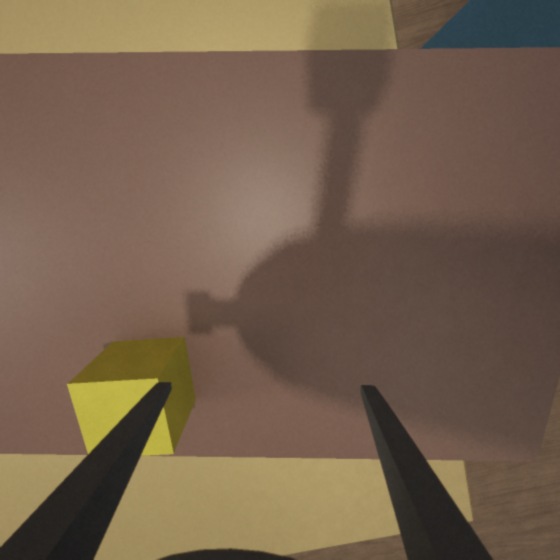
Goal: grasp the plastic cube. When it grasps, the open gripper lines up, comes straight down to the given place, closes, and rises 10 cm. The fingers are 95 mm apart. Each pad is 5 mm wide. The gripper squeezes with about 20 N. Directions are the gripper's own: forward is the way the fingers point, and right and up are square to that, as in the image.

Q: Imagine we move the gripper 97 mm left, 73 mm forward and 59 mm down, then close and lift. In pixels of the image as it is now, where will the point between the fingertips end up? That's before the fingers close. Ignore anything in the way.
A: (145, 395)

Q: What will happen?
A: It's held firmly, and lifts cleanly.

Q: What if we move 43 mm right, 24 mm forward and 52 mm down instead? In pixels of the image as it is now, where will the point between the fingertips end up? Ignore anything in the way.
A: (339, 438)

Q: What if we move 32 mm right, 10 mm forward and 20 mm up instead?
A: (328, 342)

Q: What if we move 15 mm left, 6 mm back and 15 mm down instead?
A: (235, 419)

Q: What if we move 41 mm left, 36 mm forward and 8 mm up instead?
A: (201, 338)
